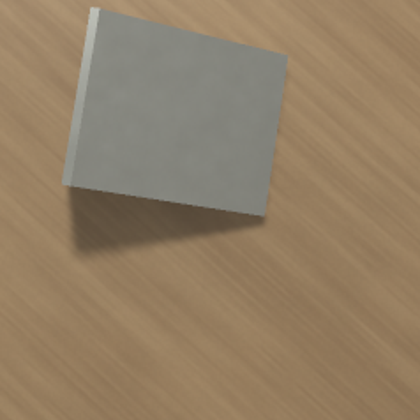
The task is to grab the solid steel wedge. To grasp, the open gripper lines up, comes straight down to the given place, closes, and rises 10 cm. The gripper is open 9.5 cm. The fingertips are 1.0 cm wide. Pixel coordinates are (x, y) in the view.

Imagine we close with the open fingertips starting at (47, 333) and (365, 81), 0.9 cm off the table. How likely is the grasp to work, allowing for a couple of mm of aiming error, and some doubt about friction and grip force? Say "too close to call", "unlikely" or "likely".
unlikely
